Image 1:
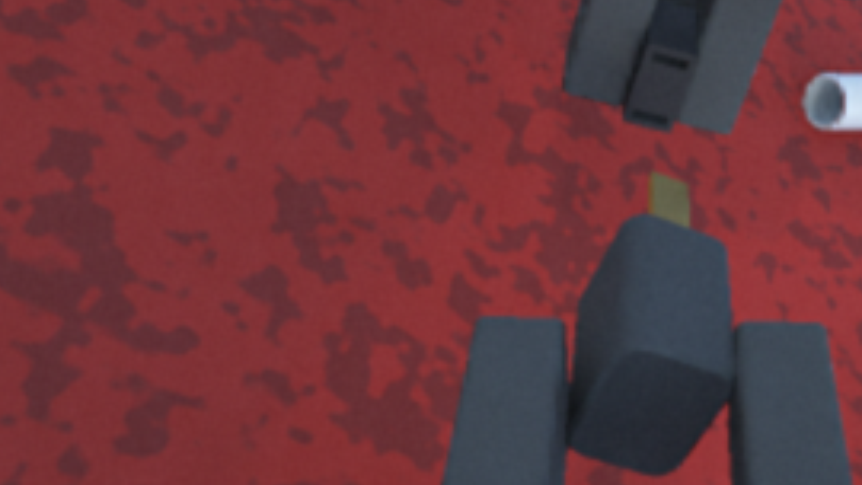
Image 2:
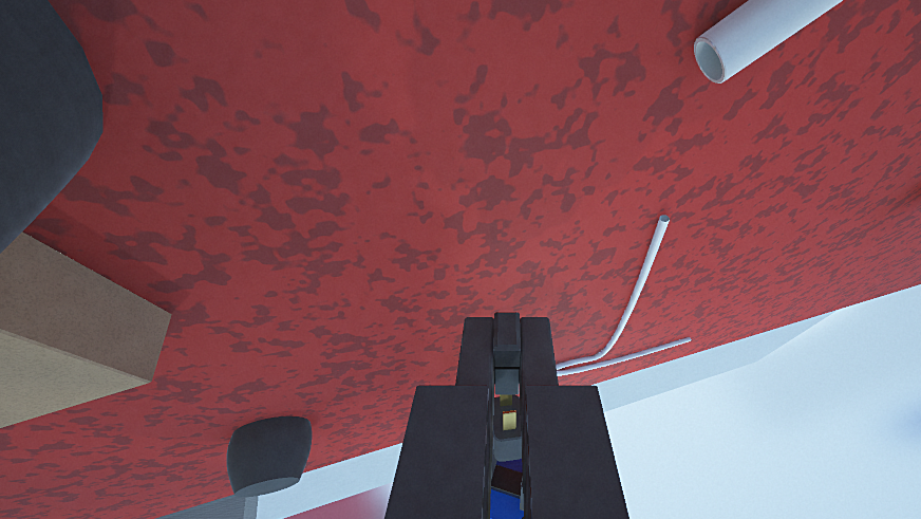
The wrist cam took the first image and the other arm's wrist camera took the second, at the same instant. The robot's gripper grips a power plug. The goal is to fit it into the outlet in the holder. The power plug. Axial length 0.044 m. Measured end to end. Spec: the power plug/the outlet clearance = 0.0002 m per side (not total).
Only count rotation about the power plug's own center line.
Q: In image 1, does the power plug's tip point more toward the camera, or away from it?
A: away

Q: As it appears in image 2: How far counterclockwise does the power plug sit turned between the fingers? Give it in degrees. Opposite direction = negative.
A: 24

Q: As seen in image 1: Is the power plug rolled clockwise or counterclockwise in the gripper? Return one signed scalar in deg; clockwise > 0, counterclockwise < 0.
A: 24

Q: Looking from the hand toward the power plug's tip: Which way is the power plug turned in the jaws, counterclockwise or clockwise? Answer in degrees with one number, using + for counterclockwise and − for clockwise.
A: -24
